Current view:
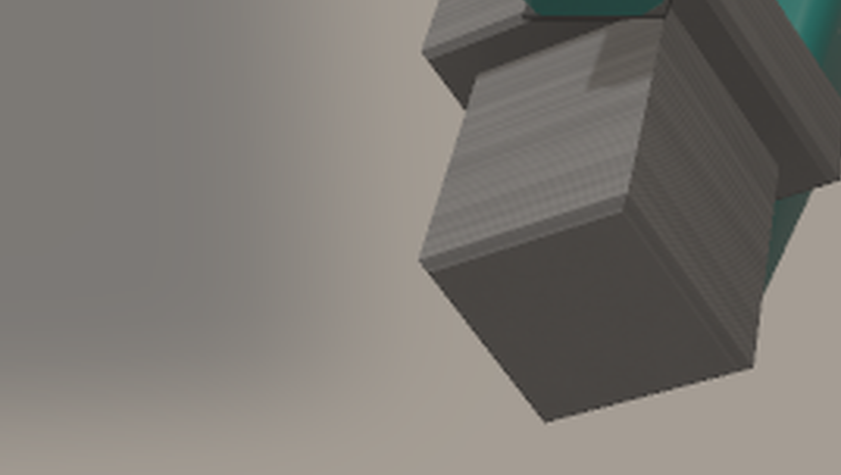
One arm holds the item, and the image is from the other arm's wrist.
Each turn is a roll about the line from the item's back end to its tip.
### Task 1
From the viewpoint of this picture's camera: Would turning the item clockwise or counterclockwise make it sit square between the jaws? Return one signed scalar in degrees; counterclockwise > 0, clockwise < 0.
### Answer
-19.0
